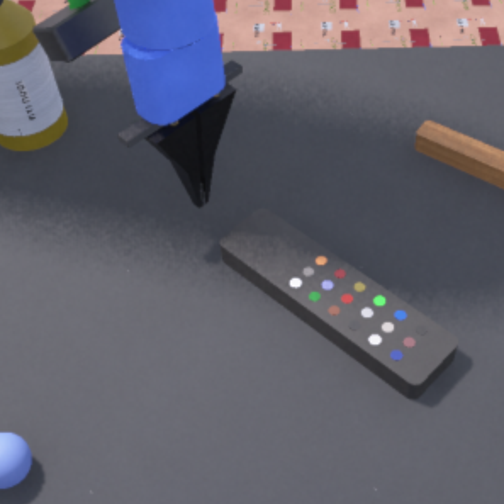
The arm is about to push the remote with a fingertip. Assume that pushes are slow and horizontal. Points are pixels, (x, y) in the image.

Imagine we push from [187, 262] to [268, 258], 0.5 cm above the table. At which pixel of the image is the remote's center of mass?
[332, 296]

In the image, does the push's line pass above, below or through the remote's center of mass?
Above it

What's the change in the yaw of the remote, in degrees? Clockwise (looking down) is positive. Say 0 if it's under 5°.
15
